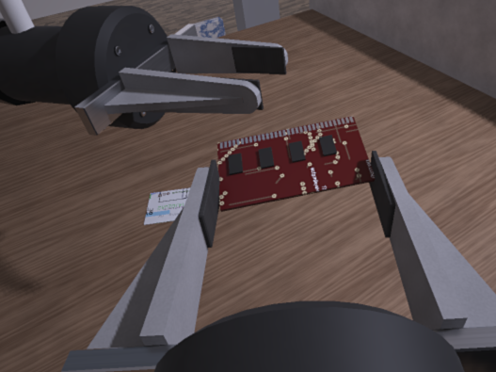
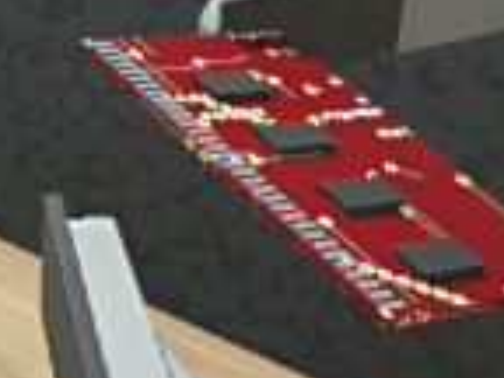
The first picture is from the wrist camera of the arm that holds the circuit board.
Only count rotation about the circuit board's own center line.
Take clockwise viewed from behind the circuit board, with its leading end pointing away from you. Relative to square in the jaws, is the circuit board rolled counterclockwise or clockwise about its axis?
counterclockwise
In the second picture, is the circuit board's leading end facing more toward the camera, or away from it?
toward
